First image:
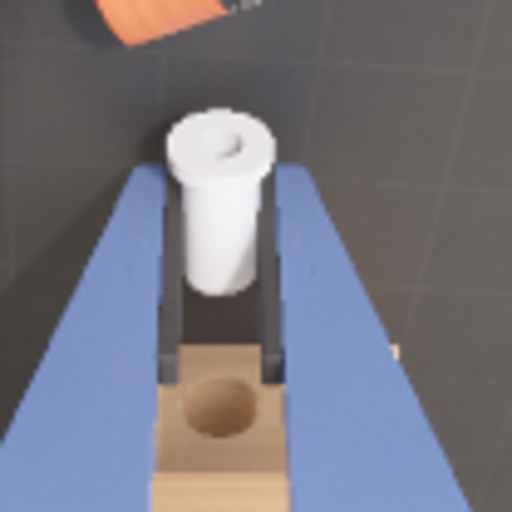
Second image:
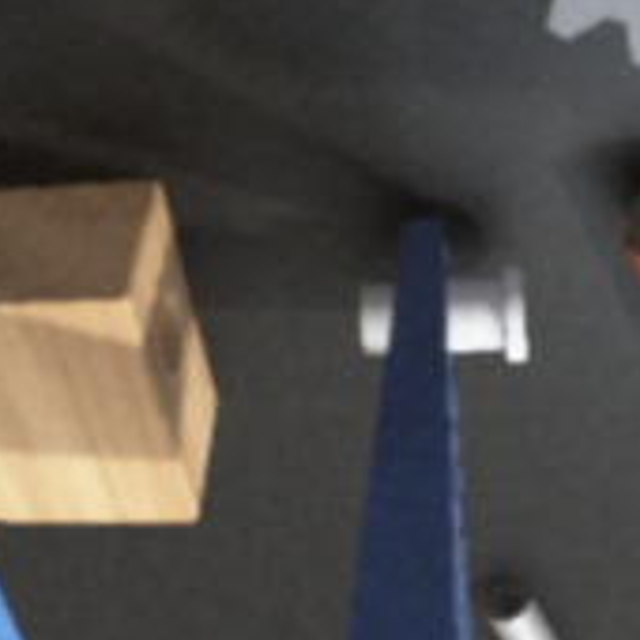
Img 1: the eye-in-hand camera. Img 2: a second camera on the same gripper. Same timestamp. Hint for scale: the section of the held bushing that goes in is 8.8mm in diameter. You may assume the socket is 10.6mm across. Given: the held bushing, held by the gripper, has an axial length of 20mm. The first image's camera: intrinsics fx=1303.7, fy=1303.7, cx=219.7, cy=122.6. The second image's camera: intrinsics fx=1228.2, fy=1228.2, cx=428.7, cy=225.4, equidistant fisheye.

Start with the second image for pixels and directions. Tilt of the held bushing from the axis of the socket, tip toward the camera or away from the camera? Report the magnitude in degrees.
0.0°
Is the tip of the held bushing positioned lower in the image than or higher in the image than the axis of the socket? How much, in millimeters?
Higher, 1 mm
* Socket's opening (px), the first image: (220, 405)
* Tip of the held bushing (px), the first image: (220, 267)
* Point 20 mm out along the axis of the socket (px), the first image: (220, 301)
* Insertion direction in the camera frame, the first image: [0.00, 0.78, 0.63]
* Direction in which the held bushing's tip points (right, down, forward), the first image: [0.00, 0.78, 0.63]
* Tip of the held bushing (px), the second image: (365, 319)
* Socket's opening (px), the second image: (171, 332)
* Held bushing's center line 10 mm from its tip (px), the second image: (444, 315)
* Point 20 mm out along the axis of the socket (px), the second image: (324, 325)
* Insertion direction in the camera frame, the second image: [-1.00, 0.05, 0.04]
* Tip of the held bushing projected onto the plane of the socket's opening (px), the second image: (172, 327)
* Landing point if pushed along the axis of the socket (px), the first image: (220, 400)
